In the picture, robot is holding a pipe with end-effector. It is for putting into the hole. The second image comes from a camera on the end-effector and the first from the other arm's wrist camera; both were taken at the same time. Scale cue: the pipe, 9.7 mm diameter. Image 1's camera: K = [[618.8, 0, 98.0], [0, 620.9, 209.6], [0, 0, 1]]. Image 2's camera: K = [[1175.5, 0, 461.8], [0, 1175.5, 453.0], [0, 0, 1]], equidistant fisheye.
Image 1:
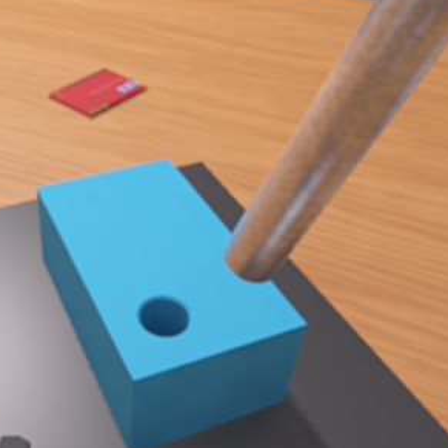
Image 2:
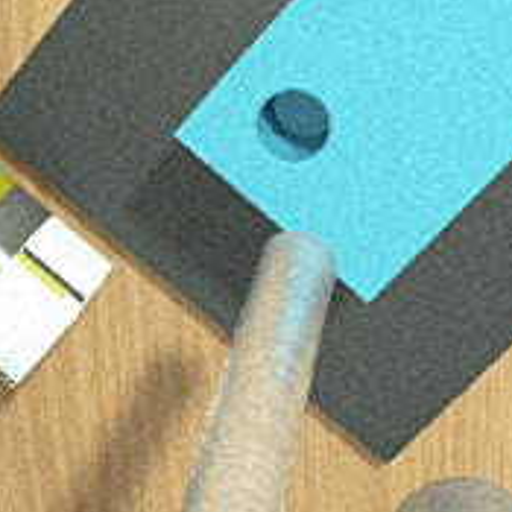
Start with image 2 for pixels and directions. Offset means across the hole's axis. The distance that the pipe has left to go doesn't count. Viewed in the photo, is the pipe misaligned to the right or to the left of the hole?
Right
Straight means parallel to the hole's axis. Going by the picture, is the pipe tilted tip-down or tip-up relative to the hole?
tip-up
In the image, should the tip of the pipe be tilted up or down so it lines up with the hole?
down
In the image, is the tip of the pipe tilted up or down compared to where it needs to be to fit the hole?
up
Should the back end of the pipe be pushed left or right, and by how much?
Right, 4°
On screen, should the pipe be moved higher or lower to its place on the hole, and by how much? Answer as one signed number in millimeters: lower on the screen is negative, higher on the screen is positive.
+14 mm
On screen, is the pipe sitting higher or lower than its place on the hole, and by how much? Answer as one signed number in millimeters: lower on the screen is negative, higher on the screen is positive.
-14 mm
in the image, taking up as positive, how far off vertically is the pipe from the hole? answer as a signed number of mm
-14 mm
